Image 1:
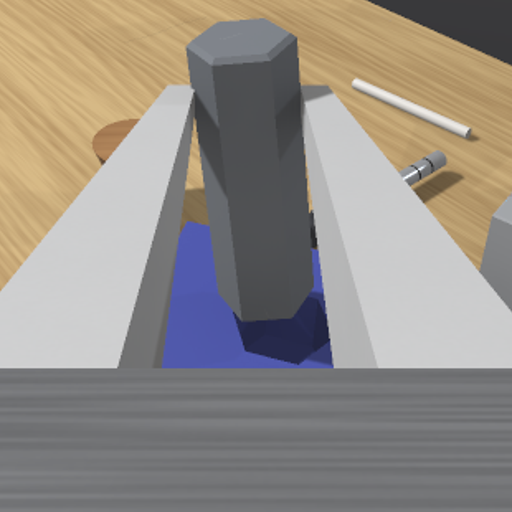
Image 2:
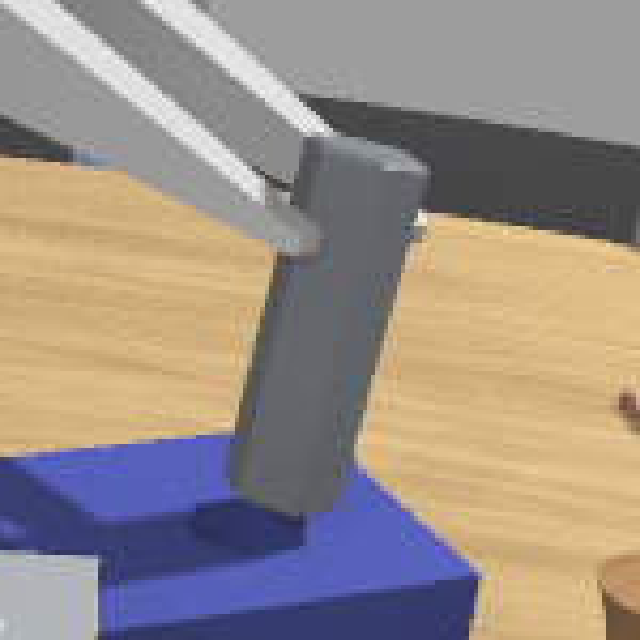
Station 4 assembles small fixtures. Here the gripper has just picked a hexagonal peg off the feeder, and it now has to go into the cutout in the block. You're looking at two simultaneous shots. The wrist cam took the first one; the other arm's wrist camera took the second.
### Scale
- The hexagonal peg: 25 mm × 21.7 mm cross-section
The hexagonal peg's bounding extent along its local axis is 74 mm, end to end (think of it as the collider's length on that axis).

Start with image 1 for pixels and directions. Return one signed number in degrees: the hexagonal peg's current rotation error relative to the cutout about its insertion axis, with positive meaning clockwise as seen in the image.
-16.0
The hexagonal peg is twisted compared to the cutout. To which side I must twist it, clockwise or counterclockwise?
Clockwise
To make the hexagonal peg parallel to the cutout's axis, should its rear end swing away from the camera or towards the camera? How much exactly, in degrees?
1.2 degrees towards
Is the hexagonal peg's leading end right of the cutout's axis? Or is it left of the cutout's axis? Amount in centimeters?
0.50 cm left
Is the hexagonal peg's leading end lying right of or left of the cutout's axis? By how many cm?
0.50 cm left
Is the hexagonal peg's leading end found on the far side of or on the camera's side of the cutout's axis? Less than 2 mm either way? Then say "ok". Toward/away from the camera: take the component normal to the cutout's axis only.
Far side
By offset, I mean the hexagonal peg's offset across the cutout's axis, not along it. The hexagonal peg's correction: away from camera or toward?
Toward the camera.
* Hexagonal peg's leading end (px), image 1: (266,293)
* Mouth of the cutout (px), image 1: (283,324)
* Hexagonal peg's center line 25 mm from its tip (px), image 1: (258,214)
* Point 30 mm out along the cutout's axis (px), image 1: (291,233)
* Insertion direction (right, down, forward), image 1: [-0.05, 0.89, 0.46]
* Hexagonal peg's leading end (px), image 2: (279,494)
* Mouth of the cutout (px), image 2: (248,525)
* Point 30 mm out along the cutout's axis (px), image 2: (263,391)
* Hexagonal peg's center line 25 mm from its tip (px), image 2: (308,381)
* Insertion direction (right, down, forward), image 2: [-0.10, 0.86, 0.50]
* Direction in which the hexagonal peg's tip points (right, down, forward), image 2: [-0.22, 0.87, 0.43]
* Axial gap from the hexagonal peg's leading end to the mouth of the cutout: 0.73 cm
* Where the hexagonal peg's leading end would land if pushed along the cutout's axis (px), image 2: (275,526)
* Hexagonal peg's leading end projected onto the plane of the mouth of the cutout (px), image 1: (264,314)
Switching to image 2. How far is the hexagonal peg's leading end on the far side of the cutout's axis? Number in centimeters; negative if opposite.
+0.11
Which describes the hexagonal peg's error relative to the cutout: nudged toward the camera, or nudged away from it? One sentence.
It's nudged away from the camera.
